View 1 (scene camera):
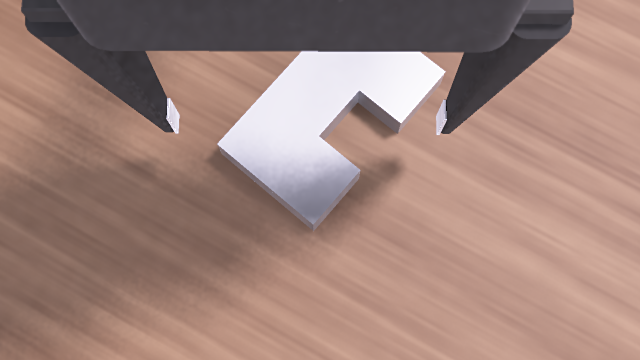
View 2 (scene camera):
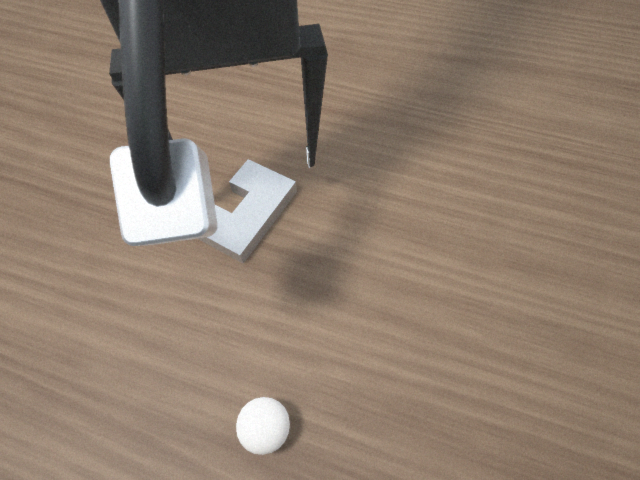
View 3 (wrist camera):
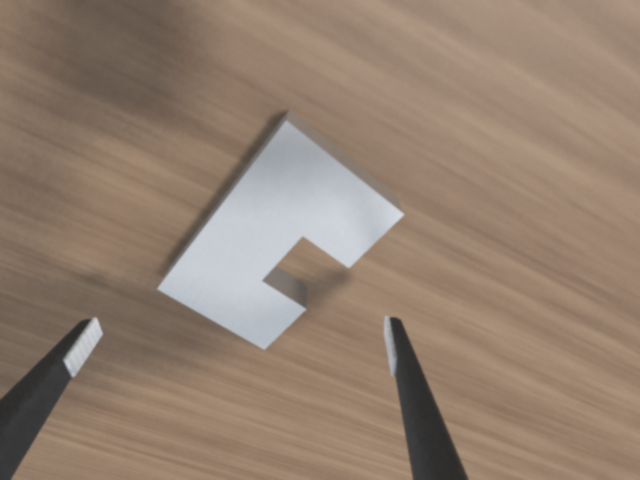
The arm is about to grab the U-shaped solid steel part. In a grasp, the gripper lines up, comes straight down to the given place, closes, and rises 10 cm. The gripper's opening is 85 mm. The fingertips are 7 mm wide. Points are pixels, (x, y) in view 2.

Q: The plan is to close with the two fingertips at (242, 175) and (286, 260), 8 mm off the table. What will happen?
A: A finger hits the U-shaped solid steel part on the way in.
